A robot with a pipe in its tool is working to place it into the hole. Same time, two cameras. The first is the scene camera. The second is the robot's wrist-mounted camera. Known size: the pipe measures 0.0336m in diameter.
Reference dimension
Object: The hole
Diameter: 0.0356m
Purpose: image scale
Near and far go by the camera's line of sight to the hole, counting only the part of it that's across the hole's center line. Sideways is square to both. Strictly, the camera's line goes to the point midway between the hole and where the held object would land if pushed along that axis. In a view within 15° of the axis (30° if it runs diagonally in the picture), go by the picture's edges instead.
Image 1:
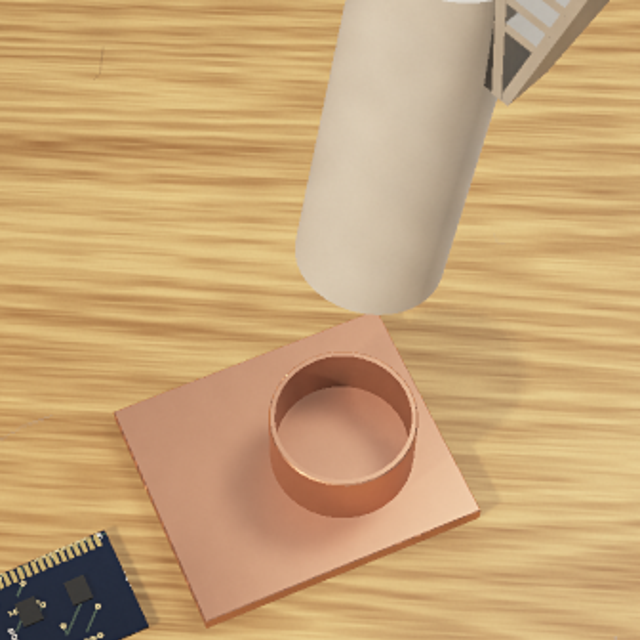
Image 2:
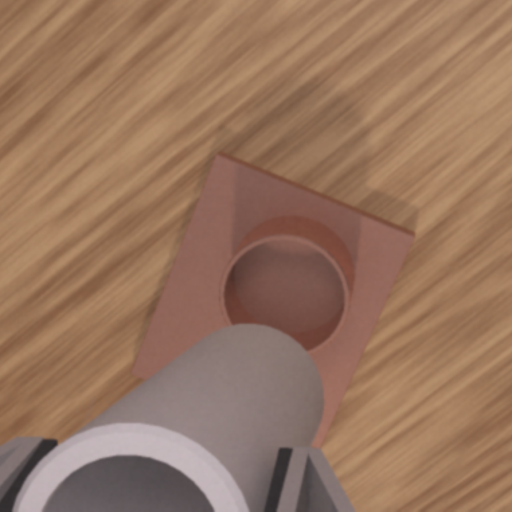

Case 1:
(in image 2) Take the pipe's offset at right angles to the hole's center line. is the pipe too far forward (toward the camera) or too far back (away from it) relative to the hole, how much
too far forward, 4.6 mm
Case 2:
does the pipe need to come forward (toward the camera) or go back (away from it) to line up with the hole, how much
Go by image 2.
back, 4.6 mm
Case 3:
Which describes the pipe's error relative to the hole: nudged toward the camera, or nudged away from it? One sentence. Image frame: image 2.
It's nudged toward the camera.
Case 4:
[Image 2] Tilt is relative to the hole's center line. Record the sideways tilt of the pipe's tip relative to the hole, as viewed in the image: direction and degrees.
Right, 5.1°
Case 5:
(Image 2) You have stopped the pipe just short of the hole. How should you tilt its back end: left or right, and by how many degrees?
Right, 5.1°
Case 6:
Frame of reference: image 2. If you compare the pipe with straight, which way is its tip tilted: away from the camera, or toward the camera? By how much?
Away from the camera, 11.4 degrees
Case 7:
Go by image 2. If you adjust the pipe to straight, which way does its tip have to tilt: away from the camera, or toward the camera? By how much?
Toward the camera, 11.4 degrees
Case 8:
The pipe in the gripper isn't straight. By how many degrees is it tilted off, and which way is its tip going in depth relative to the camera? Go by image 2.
11.4°, tip away from the camera
